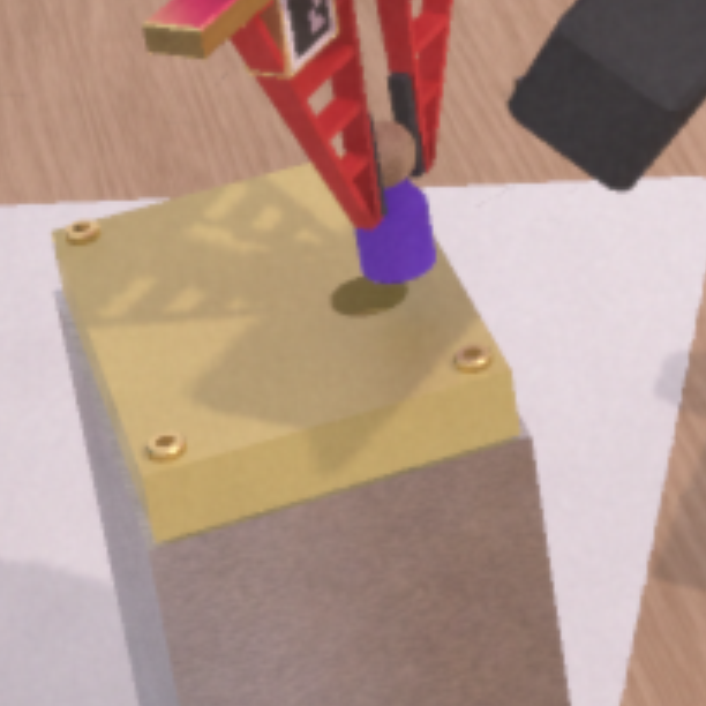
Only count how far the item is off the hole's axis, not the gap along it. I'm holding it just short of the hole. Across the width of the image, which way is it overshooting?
To the right.

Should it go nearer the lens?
No

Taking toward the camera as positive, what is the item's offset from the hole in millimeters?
3.9 mm
